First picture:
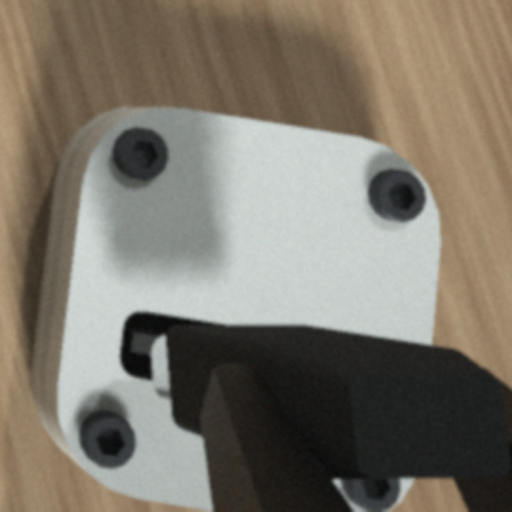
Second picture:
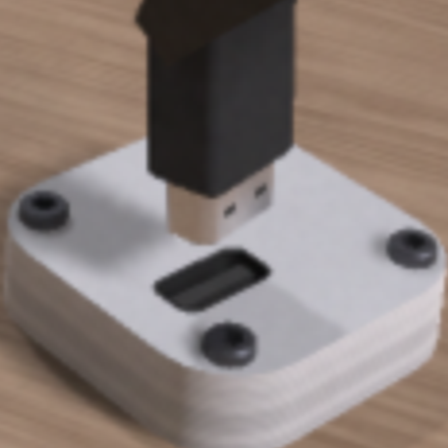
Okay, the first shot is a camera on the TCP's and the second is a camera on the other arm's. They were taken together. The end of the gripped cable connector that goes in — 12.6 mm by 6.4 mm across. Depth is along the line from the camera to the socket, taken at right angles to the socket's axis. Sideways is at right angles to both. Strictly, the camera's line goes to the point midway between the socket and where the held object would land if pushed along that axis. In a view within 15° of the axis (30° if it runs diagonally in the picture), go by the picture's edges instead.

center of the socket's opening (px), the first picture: [182, 351]
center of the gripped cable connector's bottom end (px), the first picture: [214, 368]
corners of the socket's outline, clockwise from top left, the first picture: [124, 307], [248, 327], [241, 395], [117, 375]
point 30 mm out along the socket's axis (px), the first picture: [333, 427]
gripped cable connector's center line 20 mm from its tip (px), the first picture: [320, 396]
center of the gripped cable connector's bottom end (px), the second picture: [220, 216]
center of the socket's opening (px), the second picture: [212, 279]
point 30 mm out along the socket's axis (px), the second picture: [236, 20]
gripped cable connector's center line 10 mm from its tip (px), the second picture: [221, 127]
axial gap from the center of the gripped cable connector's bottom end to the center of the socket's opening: 7 mm
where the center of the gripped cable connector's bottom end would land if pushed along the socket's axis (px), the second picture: [214, 279]
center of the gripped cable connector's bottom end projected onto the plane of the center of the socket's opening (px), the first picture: [183, 352]
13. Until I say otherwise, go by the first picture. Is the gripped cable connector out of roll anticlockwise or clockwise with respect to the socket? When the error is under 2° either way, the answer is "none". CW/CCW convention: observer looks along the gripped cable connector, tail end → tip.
anticlockwise
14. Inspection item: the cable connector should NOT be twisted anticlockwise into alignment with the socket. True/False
True
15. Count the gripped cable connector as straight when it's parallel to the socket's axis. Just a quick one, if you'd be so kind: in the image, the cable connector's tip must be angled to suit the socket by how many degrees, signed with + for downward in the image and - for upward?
-5°
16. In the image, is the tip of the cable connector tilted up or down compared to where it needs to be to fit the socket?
down
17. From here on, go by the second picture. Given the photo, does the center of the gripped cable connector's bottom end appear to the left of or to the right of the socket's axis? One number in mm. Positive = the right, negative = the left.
0
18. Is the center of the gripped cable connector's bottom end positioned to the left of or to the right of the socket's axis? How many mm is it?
0 mm
